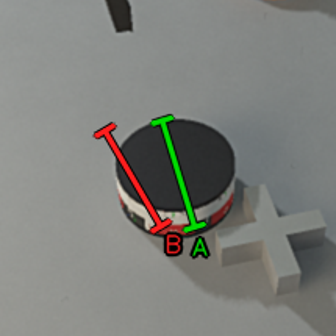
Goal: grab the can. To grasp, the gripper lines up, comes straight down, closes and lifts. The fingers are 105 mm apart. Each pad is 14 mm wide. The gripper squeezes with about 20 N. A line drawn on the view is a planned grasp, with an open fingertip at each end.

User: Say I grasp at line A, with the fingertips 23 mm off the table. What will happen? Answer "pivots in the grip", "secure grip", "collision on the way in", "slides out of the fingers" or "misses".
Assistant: secure grip
